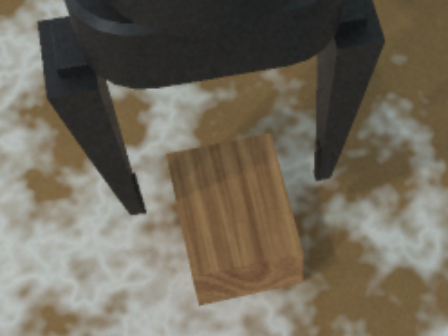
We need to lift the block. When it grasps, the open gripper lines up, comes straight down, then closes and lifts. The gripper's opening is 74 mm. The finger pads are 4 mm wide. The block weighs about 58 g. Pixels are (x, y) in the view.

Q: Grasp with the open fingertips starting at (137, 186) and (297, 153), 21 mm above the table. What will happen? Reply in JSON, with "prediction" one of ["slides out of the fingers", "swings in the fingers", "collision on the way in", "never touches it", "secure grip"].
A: {"prediction": "secure grip"}
